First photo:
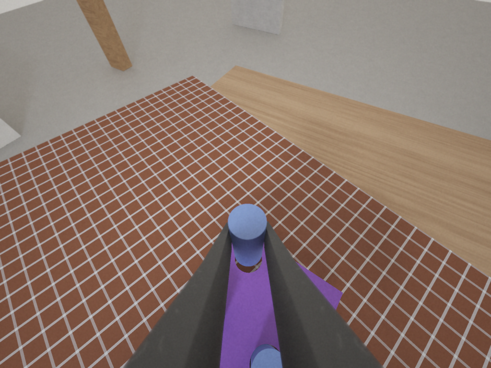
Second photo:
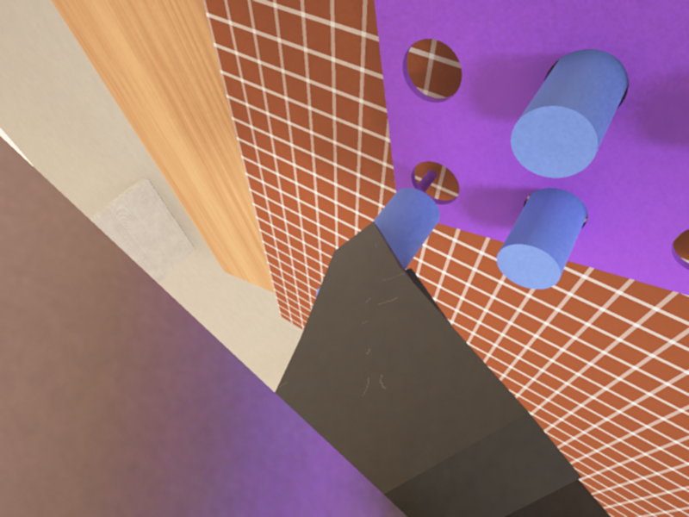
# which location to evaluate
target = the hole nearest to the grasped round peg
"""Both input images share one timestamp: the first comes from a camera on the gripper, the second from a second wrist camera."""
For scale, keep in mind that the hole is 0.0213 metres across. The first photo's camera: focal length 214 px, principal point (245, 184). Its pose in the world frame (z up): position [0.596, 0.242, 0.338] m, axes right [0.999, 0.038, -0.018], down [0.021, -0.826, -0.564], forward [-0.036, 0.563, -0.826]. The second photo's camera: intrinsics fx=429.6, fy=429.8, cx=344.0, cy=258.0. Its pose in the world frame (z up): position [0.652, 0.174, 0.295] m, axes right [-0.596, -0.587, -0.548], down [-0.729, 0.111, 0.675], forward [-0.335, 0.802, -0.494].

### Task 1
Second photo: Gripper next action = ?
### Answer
It's lined up and straight, so push it straight in.
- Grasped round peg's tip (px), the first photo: (248, 252)
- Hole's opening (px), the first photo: (248, 258)
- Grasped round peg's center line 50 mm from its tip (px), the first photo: (247, 222)
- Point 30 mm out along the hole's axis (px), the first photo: (248, 245)
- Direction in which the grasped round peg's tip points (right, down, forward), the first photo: [0.02, 0.56, 0.83]
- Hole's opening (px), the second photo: (434, 183)
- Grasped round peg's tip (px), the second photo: (416, 208)
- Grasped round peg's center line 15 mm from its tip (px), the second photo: (397, 233)
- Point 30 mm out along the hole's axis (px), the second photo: (398, 231)
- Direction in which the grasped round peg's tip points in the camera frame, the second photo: [0.55, -0.68, 0.49]
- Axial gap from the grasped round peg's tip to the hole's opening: 16 mm
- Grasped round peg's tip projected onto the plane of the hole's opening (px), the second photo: (434, 183)
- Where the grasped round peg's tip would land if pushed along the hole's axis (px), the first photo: (248, 258)
